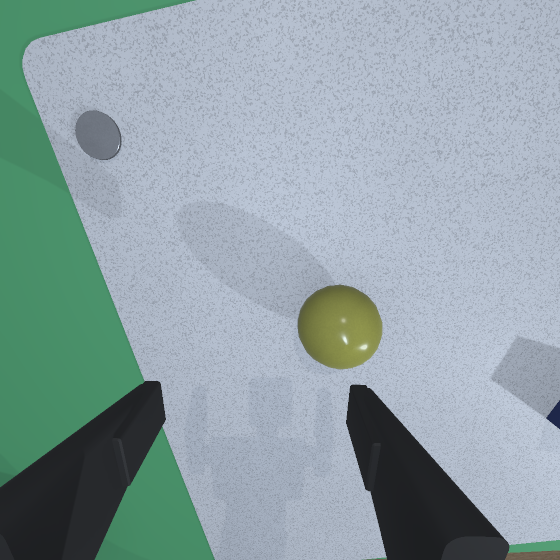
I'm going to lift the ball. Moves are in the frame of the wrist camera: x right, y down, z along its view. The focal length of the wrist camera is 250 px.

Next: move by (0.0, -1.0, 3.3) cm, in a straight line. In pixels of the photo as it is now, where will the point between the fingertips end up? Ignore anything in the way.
(261, 356)

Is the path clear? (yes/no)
no
